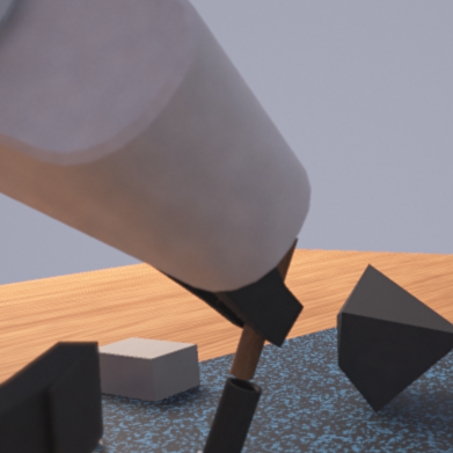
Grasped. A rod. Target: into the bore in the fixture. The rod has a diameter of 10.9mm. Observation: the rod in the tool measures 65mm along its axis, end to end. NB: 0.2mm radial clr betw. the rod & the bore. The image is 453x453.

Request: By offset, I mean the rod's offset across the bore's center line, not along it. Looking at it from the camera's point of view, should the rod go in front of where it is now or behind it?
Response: front
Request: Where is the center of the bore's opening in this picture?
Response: [244, 384]
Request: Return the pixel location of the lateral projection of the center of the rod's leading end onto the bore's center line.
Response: [246, 379]
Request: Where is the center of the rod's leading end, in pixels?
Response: [241, 375]
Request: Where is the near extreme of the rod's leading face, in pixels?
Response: [240, 378]
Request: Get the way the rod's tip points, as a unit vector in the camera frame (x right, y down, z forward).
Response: [-0.31, 0.94, 0.12]
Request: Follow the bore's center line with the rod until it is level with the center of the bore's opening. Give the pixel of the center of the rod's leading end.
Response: [239, 381]
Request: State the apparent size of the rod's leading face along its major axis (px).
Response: 25 px
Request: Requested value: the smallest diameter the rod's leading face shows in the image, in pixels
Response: 7 px
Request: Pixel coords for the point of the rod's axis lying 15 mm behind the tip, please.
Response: [251, 343]
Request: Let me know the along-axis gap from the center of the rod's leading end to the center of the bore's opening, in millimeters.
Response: 3 mm
